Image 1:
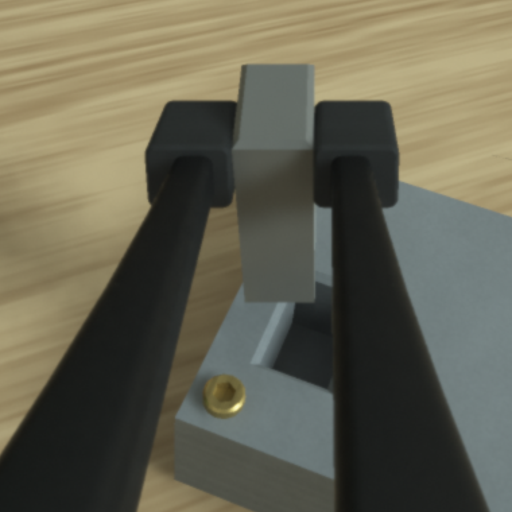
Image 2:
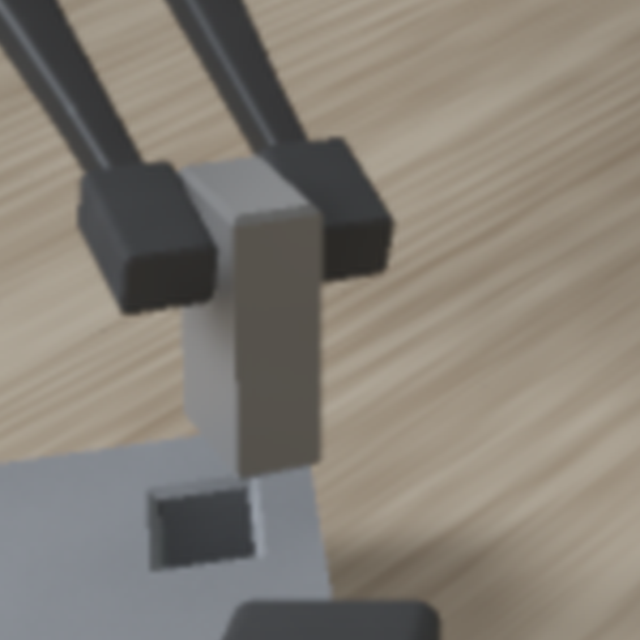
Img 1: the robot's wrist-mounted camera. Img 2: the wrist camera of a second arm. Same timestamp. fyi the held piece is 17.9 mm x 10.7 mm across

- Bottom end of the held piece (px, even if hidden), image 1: (282, 260)
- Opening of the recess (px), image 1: (313, 325)
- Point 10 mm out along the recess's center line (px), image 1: (319, 288)
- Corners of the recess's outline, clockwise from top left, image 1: (299, 271), (362, 292), (328, 385), (259, 360)
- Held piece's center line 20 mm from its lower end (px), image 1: (278, 171)
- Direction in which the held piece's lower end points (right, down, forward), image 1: [0.00, 0.79, 0.61]
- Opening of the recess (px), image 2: (205, 520)
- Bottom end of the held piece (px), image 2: (252, 444)
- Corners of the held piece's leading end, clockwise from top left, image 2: (194, 422), (262, 410), (312, 466), (242, 480)
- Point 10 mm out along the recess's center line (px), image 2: (193, 450)
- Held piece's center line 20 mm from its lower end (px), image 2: (249, 293)
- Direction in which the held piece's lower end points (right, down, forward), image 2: [-0.06, 0.88, 0.47]
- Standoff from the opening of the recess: 10.8 mm
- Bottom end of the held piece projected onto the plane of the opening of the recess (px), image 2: (264, 521)
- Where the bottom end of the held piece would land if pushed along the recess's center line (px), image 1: (277, 300)
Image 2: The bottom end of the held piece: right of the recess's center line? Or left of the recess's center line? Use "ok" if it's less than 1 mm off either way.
Right
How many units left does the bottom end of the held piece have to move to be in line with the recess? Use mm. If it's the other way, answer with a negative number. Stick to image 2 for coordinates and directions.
7.2
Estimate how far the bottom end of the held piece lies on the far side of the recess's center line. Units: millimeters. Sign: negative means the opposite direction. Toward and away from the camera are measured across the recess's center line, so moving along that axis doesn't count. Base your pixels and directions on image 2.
-2.4
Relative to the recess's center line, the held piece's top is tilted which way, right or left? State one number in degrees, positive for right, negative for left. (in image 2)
7
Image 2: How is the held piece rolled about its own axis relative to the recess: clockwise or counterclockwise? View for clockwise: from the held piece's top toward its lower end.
Counterclockwise
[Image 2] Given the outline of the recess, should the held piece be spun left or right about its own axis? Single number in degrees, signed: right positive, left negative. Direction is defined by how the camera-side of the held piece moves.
-18
